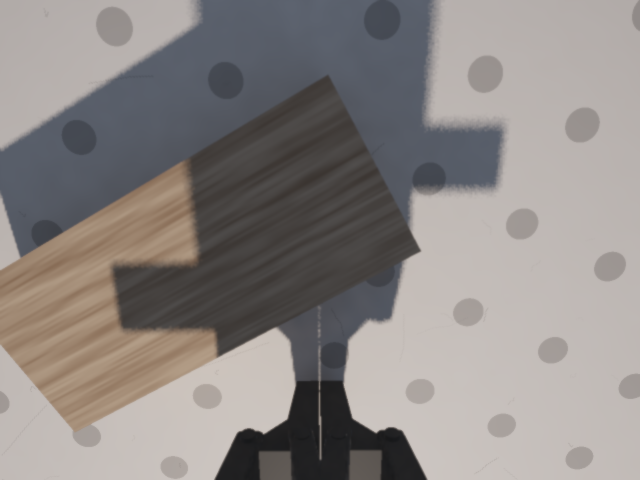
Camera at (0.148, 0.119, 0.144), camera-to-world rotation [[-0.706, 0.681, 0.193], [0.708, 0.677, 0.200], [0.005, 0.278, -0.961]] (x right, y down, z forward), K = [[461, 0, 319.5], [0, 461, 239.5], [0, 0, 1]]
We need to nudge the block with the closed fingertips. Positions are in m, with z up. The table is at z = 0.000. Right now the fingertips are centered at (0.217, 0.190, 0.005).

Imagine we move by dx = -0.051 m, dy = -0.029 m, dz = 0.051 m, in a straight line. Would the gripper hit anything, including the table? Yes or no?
No
